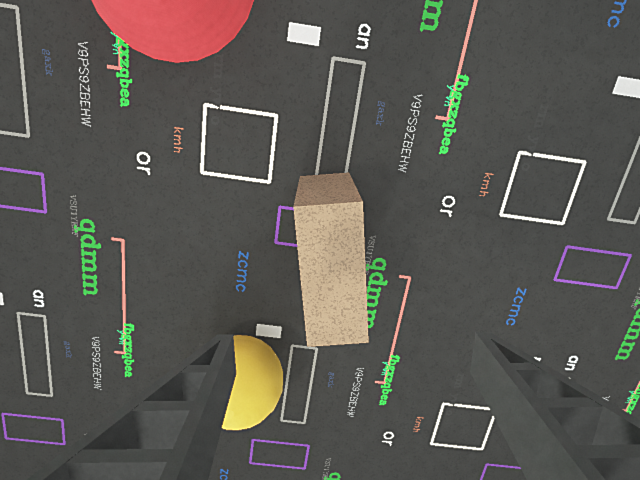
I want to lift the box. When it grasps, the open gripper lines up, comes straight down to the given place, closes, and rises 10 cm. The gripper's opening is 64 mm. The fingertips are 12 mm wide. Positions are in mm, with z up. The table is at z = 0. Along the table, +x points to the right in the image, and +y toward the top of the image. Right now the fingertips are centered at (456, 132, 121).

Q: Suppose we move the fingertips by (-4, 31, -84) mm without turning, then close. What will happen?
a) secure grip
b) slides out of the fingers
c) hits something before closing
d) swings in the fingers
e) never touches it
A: a

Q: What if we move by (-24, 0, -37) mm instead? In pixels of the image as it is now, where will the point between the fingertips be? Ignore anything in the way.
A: (277, 291)

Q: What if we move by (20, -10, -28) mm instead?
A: (404, 330)
